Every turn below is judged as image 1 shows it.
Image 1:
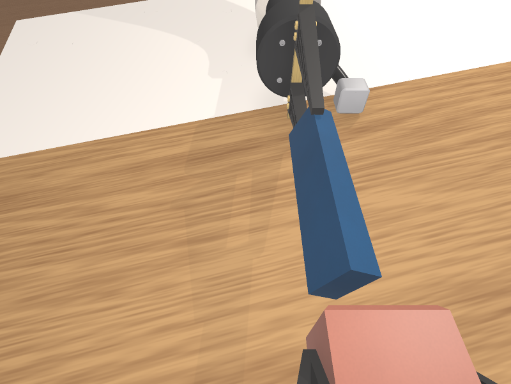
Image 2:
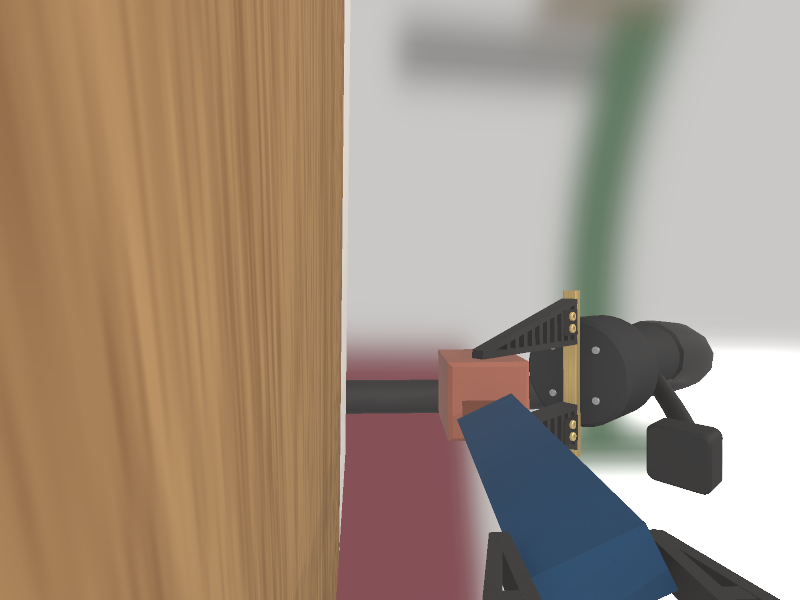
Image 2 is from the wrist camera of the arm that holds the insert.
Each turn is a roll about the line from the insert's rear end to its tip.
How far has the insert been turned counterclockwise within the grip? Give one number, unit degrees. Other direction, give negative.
-26
